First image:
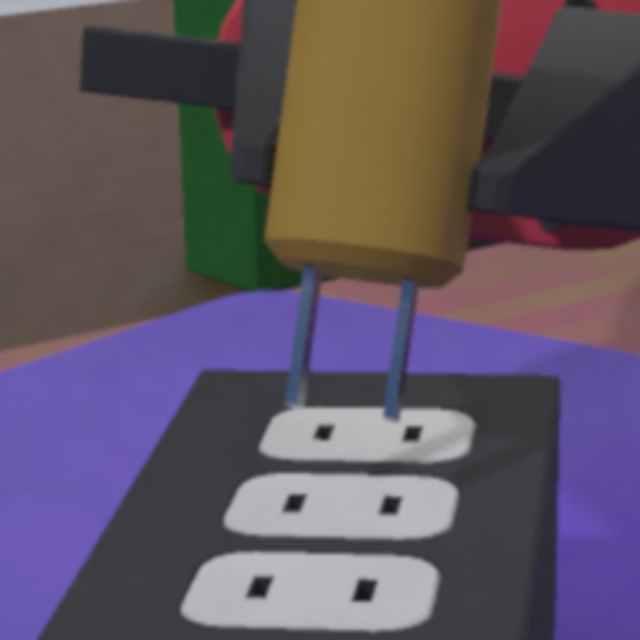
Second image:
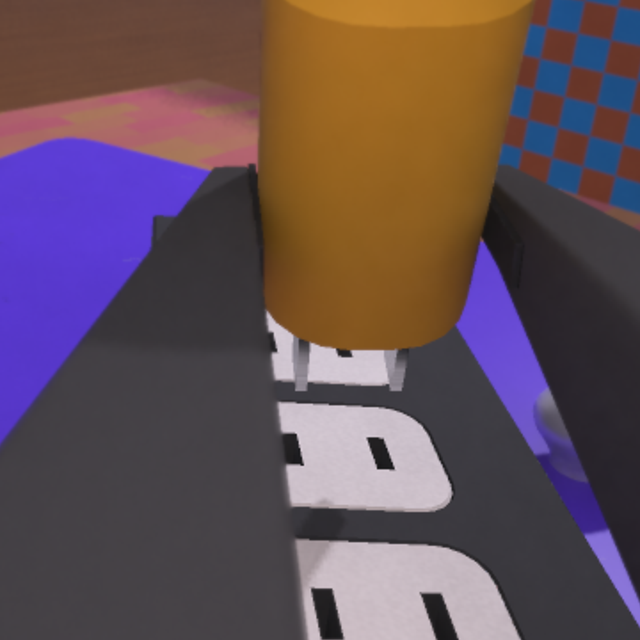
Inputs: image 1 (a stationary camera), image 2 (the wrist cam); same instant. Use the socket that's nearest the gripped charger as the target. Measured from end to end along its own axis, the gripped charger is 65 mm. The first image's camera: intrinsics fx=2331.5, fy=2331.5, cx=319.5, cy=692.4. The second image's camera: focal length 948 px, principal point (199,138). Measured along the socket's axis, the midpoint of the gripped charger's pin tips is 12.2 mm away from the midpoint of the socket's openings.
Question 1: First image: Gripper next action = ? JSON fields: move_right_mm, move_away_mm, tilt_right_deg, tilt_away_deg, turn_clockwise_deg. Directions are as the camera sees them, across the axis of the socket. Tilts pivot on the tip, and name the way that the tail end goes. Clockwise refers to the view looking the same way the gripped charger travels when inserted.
{"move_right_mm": -0.2, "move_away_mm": 0.2, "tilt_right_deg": -9, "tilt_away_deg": -20, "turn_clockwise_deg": -2}

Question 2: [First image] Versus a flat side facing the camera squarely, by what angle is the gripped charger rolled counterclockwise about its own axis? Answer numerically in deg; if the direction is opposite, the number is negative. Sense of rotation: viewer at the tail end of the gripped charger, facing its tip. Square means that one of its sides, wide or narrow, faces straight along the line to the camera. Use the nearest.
-8

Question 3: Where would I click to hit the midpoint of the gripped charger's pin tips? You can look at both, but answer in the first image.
(342,415)

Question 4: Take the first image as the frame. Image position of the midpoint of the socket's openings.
(342,504)

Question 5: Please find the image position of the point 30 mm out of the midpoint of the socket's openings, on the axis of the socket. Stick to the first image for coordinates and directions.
(338,279)

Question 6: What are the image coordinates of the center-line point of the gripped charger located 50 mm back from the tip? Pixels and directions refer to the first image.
(397,22)

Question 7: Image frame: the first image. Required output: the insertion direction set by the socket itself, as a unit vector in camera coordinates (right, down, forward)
[0.02, 0.91, 0.41]

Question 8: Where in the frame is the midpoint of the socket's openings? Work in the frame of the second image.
(335,450)

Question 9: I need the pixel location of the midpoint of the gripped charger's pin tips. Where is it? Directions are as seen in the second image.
(345,373)

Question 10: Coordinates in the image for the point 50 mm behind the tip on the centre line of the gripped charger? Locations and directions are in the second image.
(382,69)

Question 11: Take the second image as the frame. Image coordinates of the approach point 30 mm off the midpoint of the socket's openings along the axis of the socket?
(365,255)

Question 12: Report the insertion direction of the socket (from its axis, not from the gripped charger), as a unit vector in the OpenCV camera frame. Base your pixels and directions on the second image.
[-0.09, 0.95, 0.30]

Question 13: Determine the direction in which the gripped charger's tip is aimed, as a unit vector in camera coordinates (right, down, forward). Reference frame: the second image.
[0.02, 0.79, 0.62]

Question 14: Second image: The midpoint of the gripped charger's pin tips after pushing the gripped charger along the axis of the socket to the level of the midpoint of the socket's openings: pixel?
(333,449)

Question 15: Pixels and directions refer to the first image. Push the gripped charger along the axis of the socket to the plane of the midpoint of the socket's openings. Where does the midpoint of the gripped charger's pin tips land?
(344,504)

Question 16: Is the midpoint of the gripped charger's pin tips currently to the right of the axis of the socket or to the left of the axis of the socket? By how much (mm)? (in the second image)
0 mm
